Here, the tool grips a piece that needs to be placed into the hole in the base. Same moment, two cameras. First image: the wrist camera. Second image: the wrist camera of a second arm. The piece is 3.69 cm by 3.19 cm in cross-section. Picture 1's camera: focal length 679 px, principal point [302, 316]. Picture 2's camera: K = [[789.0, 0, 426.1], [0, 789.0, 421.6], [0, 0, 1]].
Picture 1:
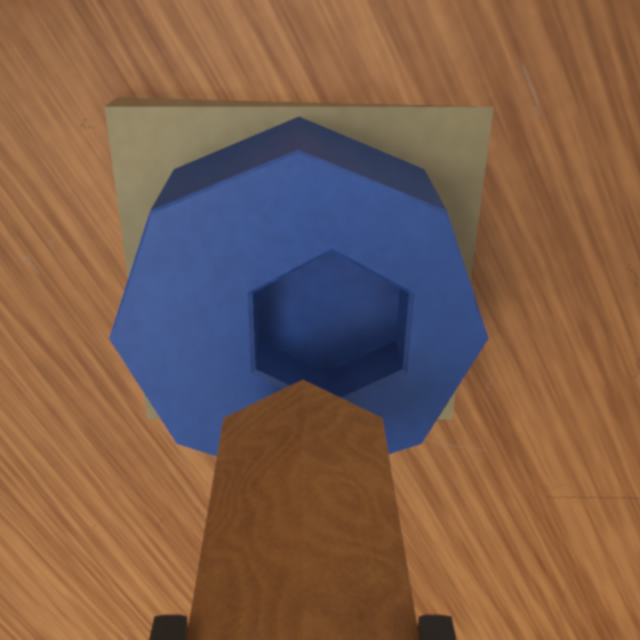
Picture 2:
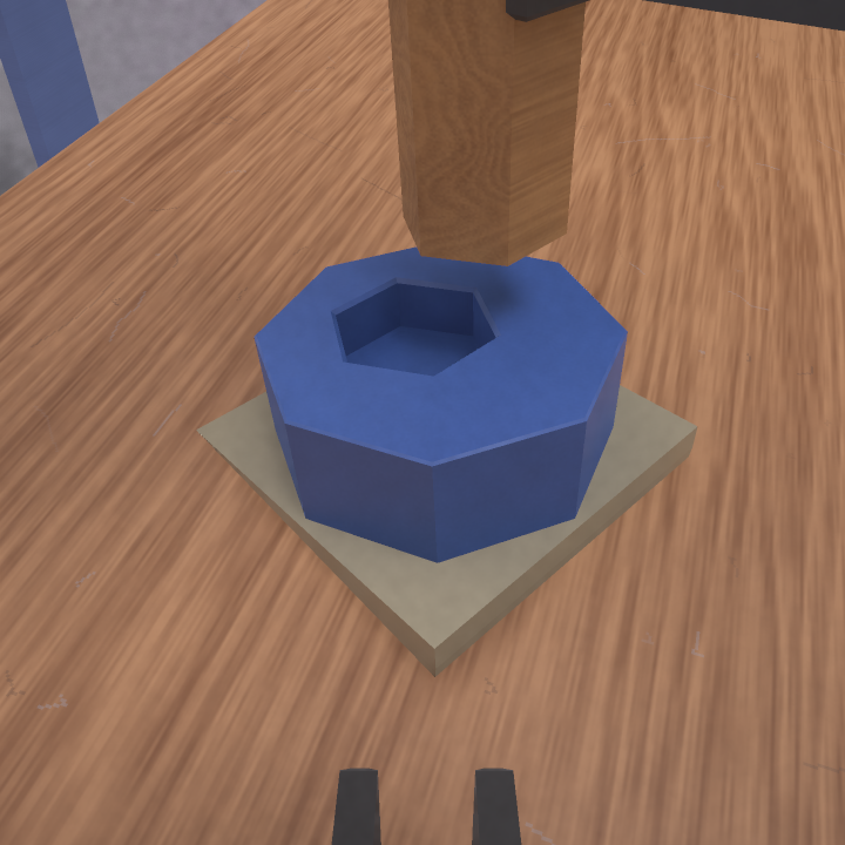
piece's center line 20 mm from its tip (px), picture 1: [302, 526]
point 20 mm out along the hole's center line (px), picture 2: [408, 244]
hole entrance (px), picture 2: [413, 322]
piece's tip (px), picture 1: [302, 453]
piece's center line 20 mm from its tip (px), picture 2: [483, 134]
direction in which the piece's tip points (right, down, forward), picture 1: [0.00, -0.48, 0.88]
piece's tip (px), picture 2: [482, 224]
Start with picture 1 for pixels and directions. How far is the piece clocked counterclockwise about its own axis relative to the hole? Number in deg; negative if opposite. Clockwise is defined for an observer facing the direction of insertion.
0.0
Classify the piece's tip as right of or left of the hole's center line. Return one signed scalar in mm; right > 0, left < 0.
-6.6
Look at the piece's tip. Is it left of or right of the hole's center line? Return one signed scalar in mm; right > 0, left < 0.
-6.6
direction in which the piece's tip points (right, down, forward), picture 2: [0.04, 0.75, 0.66]
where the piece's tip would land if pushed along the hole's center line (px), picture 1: [302, 396]
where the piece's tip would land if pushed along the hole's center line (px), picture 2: [482, 303]
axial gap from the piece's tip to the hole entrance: 20.4 mm
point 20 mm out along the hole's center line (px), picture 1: [333, 386]
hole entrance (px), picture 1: [330, 334]
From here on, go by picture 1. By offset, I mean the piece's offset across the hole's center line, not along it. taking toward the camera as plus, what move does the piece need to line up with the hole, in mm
+16.4 mm
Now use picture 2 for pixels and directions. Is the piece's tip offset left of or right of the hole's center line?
right
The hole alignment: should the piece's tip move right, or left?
left
